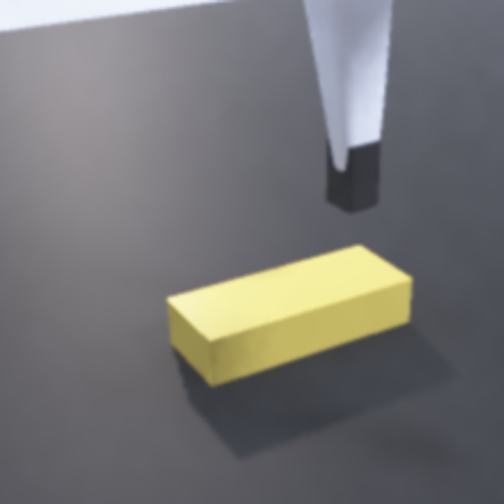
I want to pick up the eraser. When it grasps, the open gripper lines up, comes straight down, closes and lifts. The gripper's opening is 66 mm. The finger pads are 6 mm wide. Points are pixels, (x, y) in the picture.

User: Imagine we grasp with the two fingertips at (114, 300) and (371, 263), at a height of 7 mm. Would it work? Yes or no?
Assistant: No
